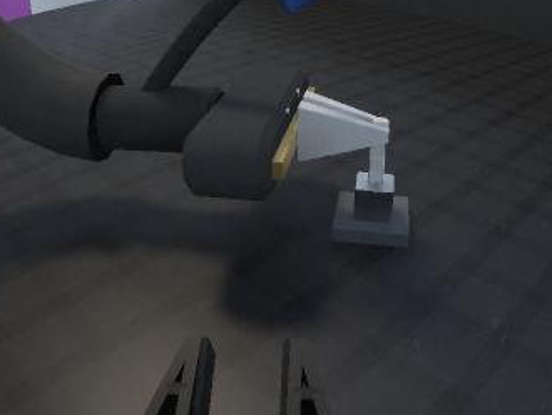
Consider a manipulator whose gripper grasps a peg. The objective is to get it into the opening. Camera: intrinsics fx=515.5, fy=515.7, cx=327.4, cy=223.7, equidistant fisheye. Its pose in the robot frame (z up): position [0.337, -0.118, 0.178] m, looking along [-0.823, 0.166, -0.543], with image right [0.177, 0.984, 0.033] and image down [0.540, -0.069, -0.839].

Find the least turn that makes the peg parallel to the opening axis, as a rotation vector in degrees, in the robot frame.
[0, 0, 0]
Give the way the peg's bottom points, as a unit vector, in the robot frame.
[0.00, 0.00, -1.00]
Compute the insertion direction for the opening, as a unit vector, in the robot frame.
[0.00, 0.00, -1.00]
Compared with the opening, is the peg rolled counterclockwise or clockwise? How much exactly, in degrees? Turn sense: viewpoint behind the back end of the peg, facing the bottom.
Can't tell exactly from this view: probably between 37 degrees clockwise and 15 degrees counterclockwise. I'd look again from closer, or from another side.
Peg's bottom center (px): (375, 181)
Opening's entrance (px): (375, 181)
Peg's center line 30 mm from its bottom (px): (379, 135)
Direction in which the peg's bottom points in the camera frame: [-0.04, 0.84, 0.54]
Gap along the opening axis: 0.2 mm
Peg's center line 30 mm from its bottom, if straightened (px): (379, 135)
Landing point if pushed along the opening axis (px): (375, 181)
